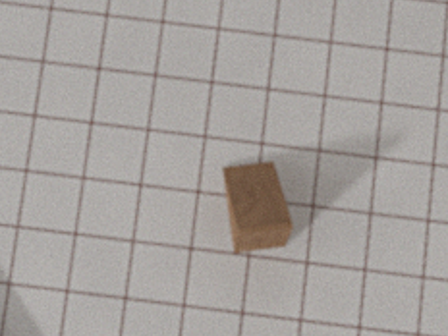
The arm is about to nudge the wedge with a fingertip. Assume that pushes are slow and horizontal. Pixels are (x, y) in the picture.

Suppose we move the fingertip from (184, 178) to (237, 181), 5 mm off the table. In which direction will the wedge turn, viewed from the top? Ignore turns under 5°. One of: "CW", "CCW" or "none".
CW
